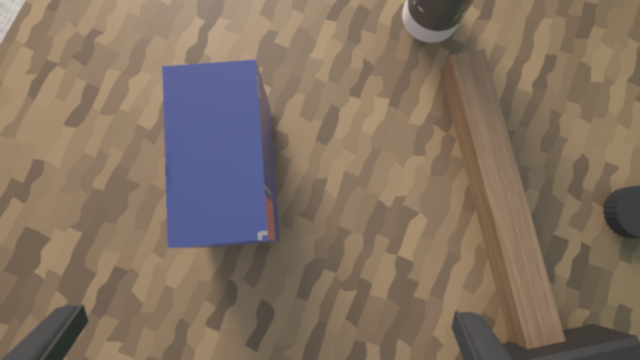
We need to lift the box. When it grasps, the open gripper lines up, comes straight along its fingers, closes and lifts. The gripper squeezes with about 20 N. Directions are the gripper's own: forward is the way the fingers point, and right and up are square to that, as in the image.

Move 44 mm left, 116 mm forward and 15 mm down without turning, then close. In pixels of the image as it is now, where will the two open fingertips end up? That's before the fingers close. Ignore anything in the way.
[120, 169] and [297, 173]

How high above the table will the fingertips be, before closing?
52 mm

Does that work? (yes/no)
yes

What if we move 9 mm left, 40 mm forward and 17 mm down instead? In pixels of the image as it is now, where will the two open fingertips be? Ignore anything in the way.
[129, 266] and [387, 271]

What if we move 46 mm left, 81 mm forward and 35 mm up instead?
[51, 88] and [286, 94]
